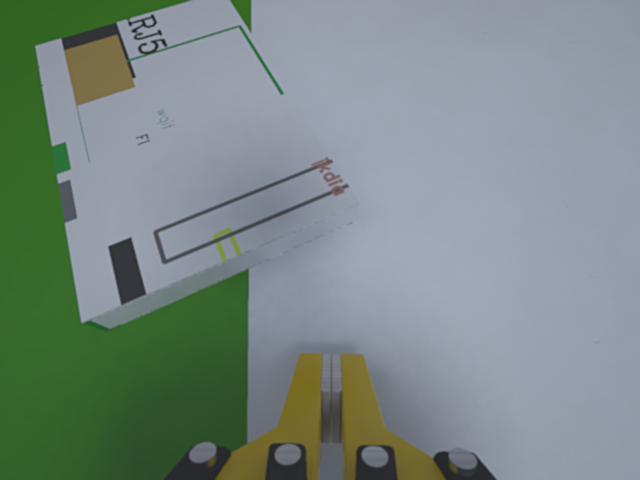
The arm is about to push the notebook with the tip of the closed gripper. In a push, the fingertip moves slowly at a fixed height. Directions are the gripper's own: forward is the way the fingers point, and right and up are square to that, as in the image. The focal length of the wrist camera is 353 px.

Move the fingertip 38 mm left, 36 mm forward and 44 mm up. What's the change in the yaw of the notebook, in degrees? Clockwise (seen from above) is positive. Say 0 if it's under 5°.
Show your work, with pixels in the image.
The push goes from (331, 377) to (228, 211).
In the image, it goes mostly up.
The center of mass is at (177, 123).
The push's line passes through the center of mass.
Pushing up, through the center of mass, slides it with almost no turn.
Answer: 0
